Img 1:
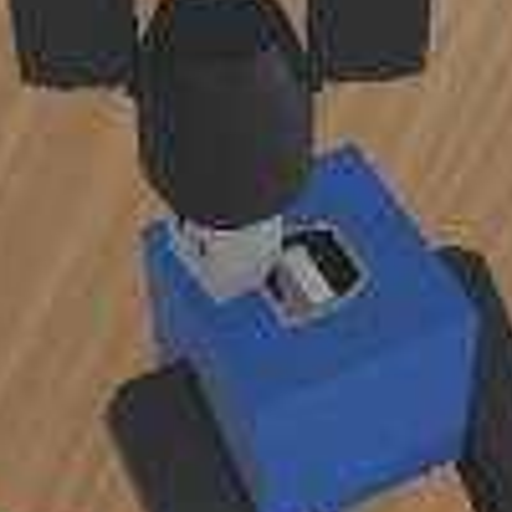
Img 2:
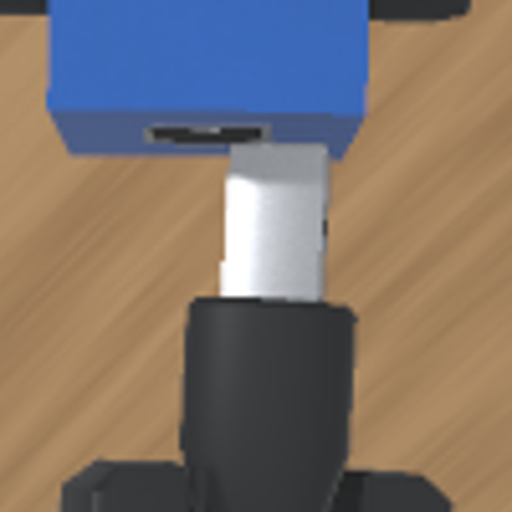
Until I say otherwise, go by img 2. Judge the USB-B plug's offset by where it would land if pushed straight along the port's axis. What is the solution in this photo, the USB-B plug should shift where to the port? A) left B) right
A
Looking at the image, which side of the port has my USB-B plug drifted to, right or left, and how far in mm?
Right, 6 mm
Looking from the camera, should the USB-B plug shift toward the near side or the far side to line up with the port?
Near side
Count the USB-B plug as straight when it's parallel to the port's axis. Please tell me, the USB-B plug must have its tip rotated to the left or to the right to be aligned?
To the left.
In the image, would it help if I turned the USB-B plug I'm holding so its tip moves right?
No
